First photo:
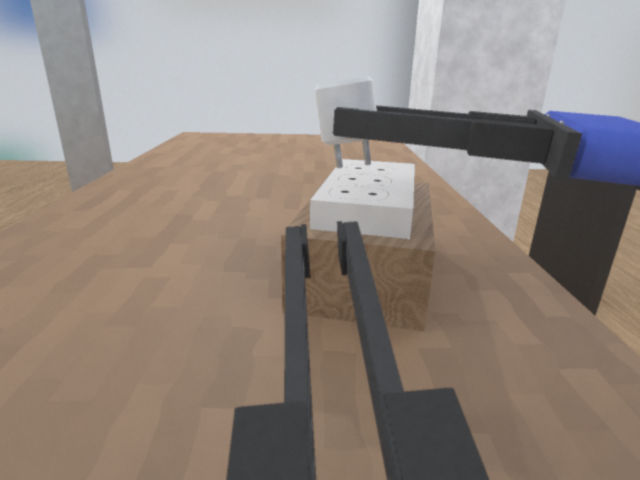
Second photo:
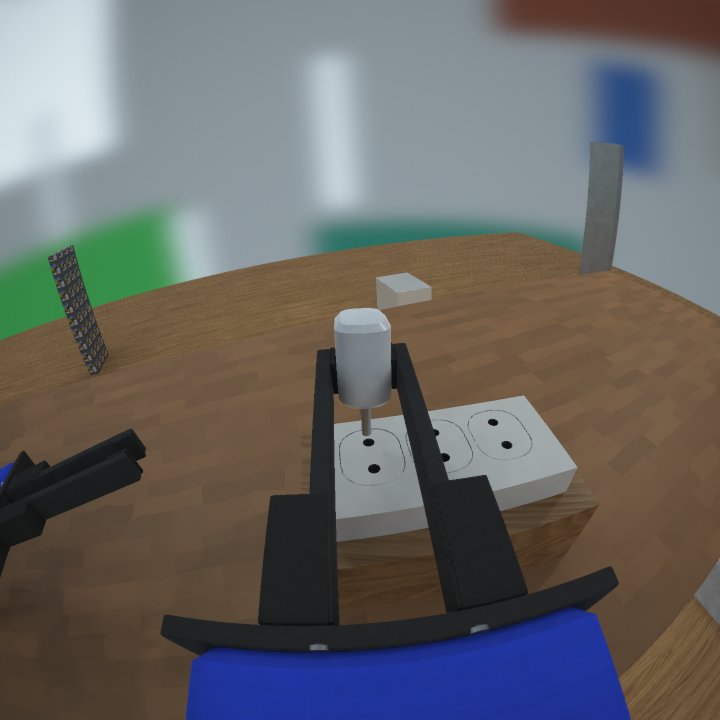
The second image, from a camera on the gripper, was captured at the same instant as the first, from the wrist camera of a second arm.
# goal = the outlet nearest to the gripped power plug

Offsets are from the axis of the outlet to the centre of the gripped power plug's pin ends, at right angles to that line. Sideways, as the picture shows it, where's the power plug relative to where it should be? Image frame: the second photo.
Too far left
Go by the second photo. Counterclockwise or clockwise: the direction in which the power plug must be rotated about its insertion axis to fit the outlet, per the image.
counterclockwise
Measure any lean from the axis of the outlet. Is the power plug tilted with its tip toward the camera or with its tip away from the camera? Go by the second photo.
It's tilted 11° with its tip toward the camera.
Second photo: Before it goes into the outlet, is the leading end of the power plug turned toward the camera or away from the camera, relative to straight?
toward
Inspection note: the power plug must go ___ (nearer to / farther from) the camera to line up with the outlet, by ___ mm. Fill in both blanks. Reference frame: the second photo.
Nearer to, 3.9 mm
